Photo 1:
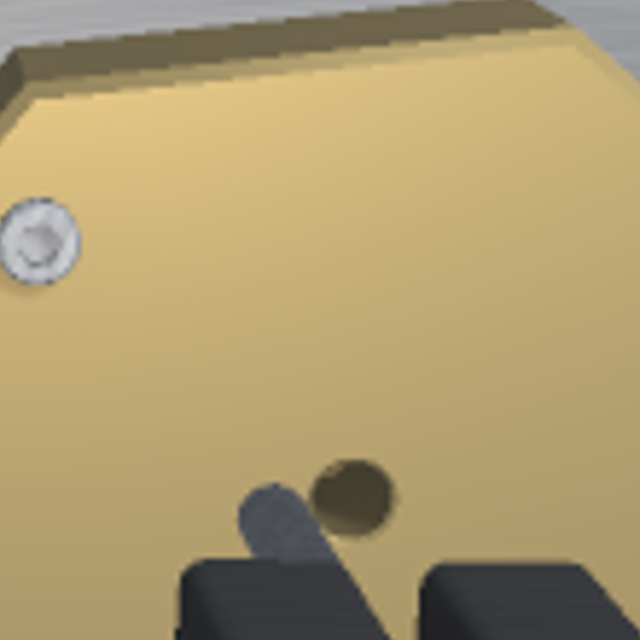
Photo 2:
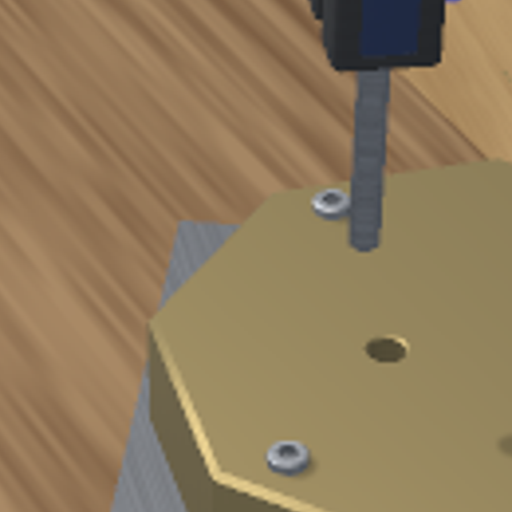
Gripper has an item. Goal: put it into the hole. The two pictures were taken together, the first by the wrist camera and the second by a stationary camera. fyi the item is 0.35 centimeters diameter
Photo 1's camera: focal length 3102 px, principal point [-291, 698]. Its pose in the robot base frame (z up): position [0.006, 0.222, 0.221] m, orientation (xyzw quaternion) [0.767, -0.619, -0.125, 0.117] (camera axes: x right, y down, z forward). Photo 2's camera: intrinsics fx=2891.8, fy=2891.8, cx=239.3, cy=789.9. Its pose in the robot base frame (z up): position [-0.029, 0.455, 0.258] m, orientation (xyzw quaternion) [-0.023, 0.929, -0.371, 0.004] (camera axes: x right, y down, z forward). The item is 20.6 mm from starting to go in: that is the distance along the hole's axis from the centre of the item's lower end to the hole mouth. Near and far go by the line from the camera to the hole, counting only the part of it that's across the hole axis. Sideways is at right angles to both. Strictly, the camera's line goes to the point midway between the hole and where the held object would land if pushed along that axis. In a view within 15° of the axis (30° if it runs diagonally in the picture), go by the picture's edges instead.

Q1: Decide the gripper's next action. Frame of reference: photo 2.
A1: Tilt the item's rear end 3 deg nearer to the camera, pivoting on its leading end. Move the item 3.3 mm to the right and 8.4 mm further from the camera. Then push it straight in.
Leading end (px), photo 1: [270, 515]
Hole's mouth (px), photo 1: [351, 501]
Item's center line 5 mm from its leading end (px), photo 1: [288, 545]
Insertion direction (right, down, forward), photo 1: [0.05, -0.33, 0.94]
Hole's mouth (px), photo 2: [387, 348]
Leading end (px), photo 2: [363, 244]
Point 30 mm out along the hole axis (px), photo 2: [399, 129]
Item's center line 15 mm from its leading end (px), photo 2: [370, 124]
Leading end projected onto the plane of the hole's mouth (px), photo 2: [356, 392]
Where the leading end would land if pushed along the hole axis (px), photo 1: [226, 414]
